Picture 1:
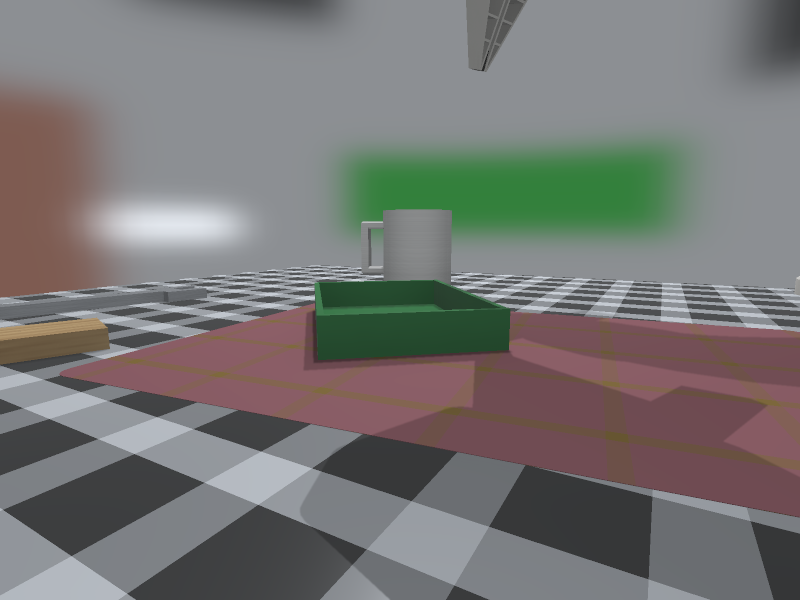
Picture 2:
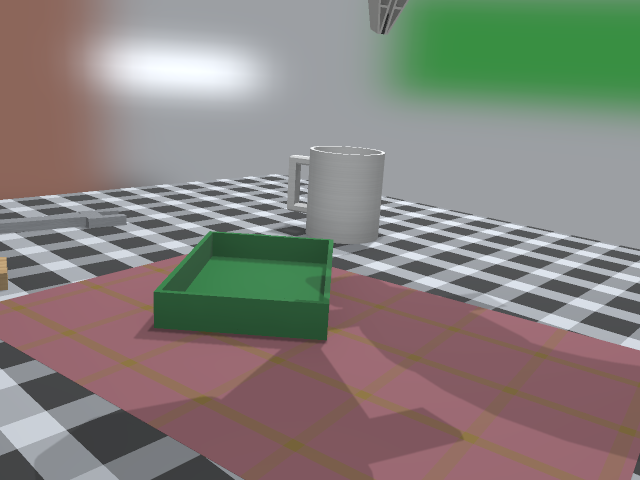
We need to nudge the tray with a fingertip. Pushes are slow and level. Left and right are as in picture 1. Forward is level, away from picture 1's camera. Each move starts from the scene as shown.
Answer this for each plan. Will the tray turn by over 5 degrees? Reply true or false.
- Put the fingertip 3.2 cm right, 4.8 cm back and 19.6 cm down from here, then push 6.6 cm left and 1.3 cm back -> false
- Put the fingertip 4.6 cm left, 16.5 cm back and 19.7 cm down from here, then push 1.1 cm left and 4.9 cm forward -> false
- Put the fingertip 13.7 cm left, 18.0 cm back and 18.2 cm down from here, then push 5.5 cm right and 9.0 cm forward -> true
